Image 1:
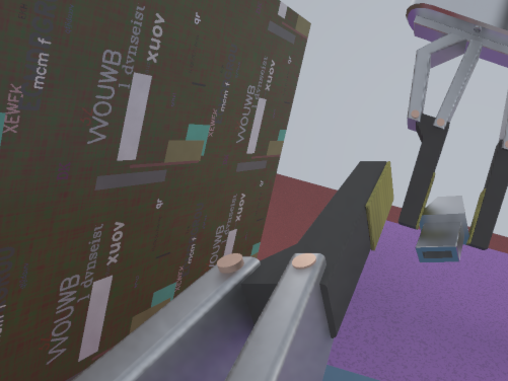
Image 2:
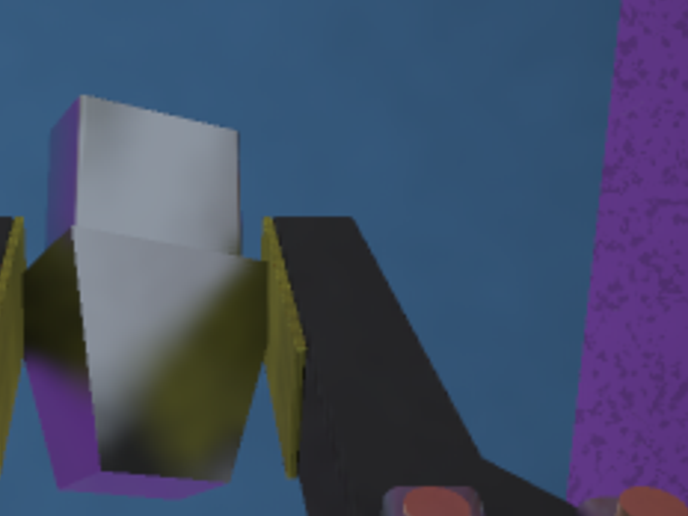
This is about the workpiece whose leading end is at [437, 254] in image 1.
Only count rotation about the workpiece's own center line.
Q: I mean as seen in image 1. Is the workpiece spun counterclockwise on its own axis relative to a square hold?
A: yes
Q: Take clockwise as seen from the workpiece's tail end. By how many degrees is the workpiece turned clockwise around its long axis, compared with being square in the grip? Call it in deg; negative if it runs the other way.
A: 25
